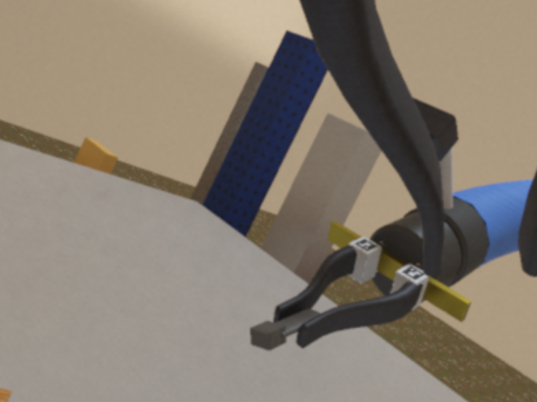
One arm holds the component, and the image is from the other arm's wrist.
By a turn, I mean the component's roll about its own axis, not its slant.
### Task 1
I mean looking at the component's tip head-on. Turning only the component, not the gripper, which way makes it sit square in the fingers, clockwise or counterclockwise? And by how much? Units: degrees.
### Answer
clockwise, 19°
